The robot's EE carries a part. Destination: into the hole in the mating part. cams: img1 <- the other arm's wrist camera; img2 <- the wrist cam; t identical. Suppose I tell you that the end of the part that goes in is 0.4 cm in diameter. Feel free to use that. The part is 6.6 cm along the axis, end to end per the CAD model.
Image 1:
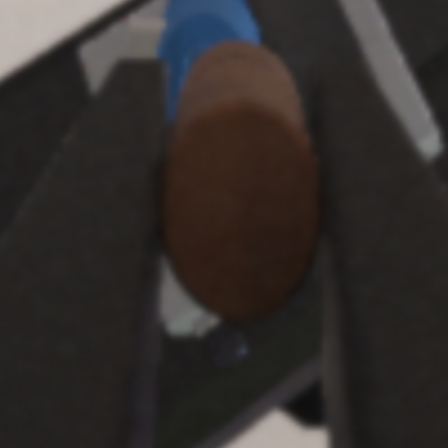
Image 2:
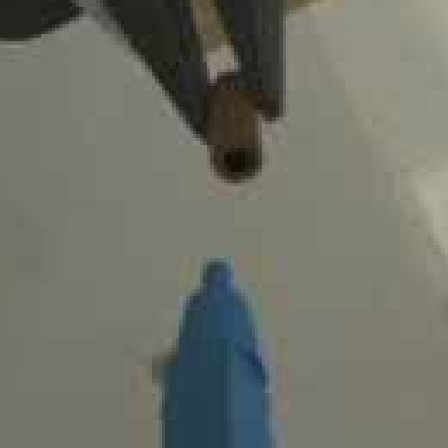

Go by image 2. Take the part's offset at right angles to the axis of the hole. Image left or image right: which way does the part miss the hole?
Image left
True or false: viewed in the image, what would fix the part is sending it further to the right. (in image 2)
True
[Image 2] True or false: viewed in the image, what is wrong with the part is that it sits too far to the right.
False
